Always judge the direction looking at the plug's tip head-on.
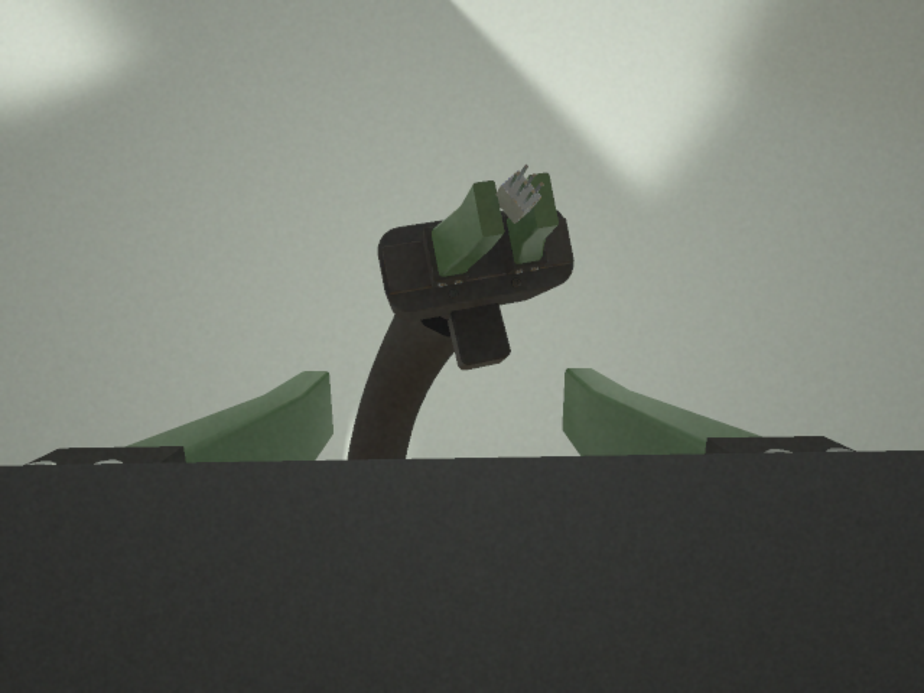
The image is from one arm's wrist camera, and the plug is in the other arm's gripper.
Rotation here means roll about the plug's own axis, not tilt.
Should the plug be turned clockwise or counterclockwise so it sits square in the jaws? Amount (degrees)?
31° clockwise
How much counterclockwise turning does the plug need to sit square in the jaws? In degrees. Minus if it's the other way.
-31
